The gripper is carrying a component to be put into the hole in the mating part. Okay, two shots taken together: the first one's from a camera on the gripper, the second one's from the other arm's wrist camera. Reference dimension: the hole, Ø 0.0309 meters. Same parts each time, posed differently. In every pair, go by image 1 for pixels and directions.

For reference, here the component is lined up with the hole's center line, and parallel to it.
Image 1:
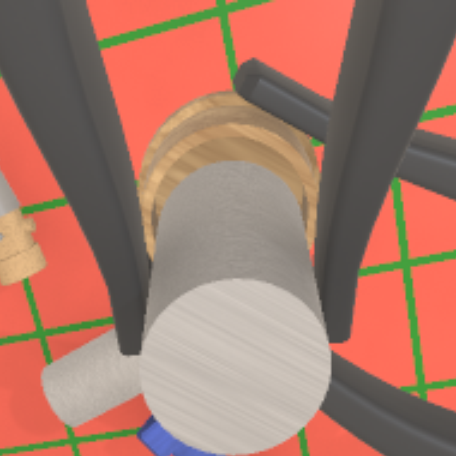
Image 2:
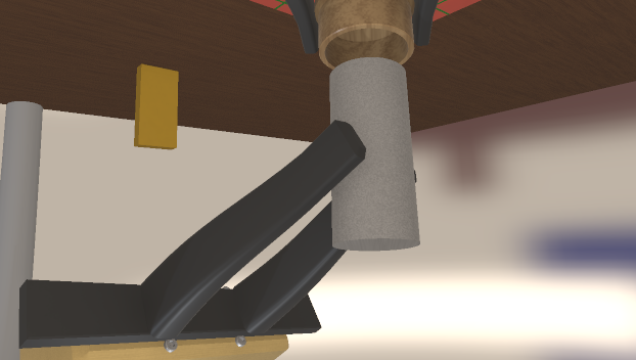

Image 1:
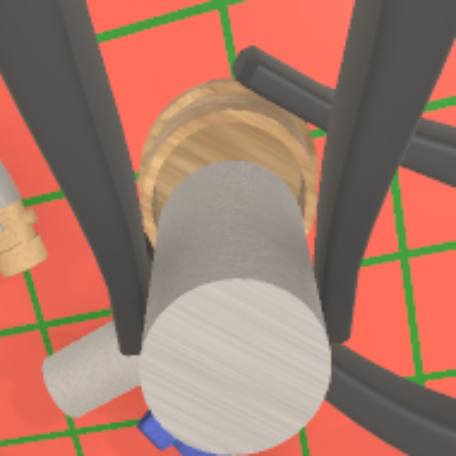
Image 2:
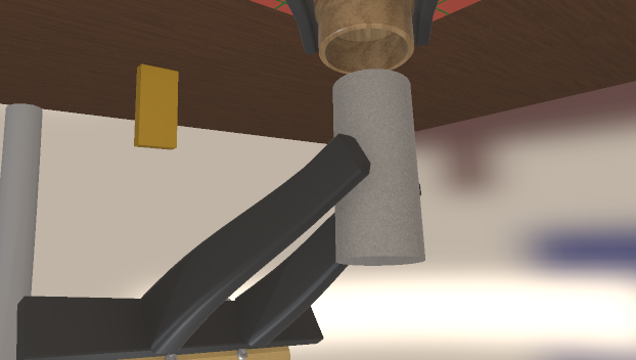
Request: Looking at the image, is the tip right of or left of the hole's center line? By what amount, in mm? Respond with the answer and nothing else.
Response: 0 mm
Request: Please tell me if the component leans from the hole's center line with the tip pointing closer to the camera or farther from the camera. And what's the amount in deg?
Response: 0°
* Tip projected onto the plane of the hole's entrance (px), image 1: [228, 210]

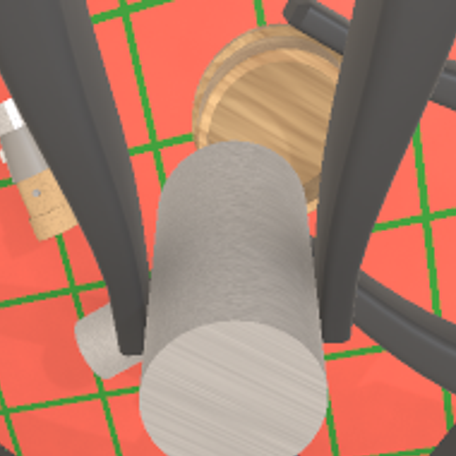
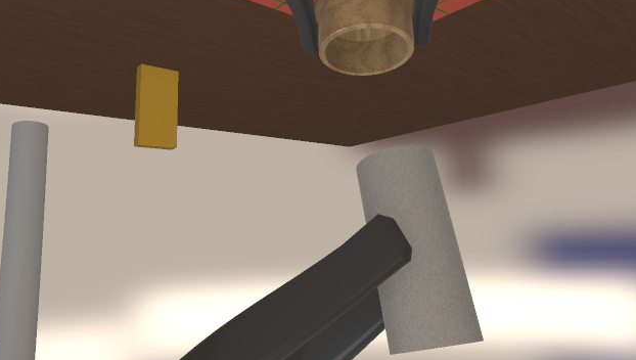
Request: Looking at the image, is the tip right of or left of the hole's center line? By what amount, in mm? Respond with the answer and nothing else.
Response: 11 mm left
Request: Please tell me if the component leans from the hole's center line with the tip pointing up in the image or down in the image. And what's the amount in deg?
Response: 9° up
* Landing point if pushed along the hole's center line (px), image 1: [229, 156]

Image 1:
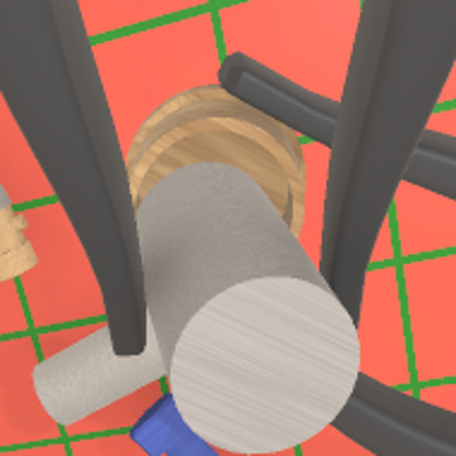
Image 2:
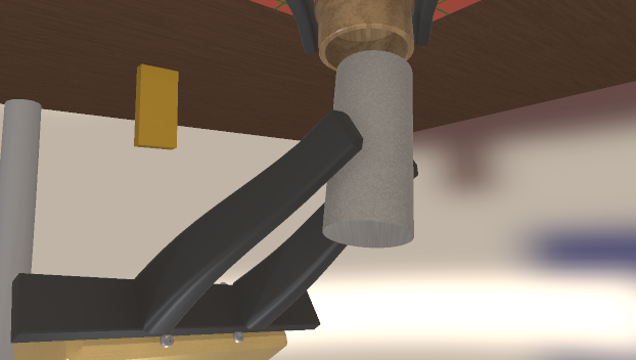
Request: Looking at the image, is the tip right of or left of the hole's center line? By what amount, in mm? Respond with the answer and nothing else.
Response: 2 mm left
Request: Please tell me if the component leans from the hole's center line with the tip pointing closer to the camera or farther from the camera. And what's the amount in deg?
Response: 0°
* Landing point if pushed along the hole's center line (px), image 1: [203, 222]
